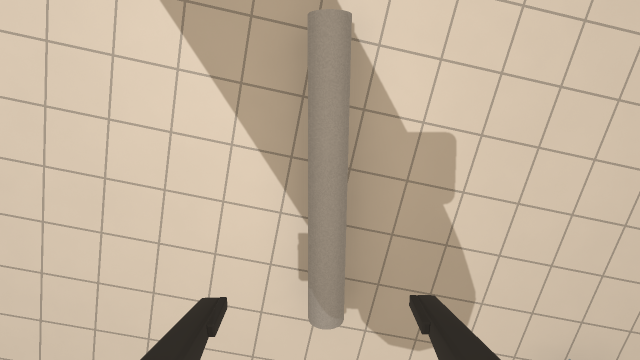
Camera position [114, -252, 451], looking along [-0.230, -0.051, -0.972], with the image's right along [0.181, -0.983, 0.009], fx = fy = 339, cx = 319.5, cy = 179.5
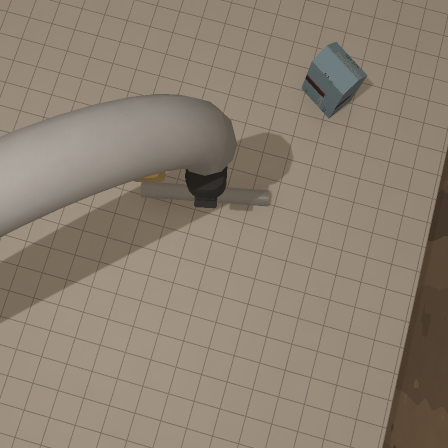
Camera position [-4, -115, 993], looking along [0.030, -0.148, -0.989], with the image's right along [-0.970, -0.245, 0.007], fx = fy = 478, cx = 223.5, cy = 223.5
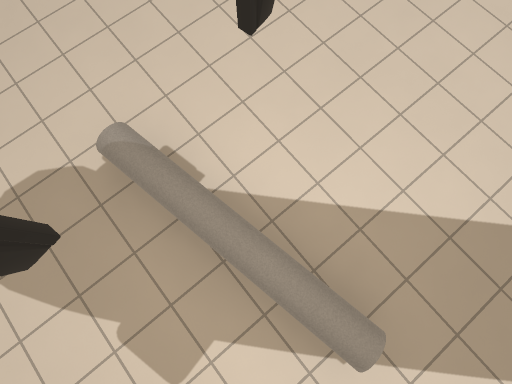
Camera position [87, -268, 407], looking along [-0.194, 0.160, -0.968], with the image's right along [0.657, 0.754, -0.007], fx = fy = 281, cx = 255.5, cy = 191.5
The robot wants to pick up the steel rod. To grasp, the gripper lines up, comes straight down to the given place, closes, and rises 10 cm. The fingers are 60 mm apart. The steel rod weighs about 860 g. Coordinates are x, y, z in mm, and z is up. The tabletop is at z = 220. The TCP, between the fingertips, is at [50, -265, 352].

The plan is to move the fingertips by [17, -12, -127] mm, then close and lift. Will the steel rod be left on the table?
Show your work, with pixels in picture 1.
Open fingertips: [295, 174] and [382, 173]
Their height above the table: 5 mm
Way in: clear.
The fingers overlap it by 21 mm from their tips.
Width at the pads: 25 mm
Once gripped, the pads press on it head-on.
Weight: about 860 g
Center of mass: [327, 182], 4 mm horizontally from the middle of where it's gripped
The pads can hold that.
Answer: No

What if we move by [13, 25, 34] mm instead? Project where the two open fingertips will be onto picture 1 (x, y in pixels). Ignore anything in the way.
[83, 324] and [356, 321]

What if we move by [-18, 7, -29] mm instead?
[223, 296] and [364, 294]

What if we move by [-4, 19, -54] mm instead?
[215, 237] and [338, 236]

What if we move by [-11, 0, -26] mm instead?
[240, 287] and [385, 286]

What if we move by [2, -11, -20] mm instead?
[270, 272] and [424, 270]

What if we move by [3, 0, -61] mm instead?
[259, 225] and [378, 224]
